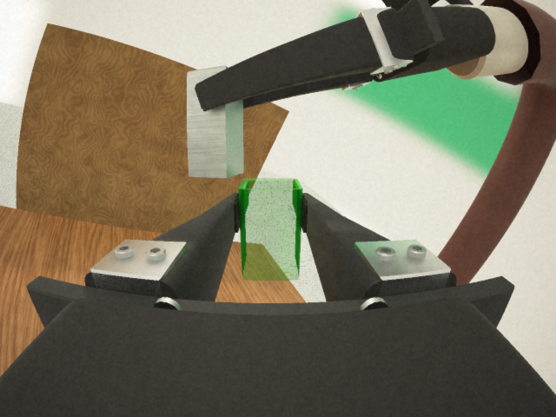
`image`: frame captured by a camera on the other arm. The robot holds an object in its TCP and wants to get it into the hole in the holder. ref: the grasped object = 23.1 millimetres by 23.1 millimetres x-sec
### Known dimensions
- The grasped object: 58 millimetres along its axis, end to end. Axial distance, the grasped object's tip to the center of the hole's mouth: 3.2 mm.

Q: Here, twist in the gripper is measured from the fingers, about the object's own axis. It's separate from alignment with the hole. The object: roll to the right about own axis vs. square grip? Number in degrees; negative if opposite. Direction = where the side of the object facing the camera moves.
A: -16

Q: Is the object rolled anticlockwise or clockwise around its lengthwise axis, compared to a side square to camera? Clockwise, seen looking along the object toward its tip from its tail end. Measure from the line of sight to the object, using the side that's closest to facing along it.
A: clockwise

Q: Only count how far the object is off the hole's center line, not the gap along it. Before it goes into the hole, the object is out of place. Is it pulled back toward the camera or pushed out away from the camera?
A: Pushed out

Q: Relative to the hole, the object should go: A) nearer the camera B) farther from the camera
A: A

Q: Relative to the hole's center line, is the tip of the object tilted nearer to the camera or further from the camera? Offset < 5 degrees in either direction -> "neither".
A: neither

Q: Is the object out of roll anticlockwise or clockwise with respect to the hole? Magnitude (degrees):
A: 16 degrees clockwise
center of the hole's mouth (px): [270, 183]
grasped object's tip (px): [217, 175]
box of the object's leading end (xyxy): [190, 172, 242, 179]
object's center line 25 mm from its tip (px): [216, 130]
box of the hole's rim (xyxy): [244, 179, 297, 187]
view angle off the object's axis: 82 degrees
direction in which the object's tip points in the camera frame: [0.00, 0.97, 0.25]
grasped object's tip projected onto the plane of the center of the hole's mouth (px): [217, 180]
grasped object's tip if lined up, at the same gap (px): [270, 177]
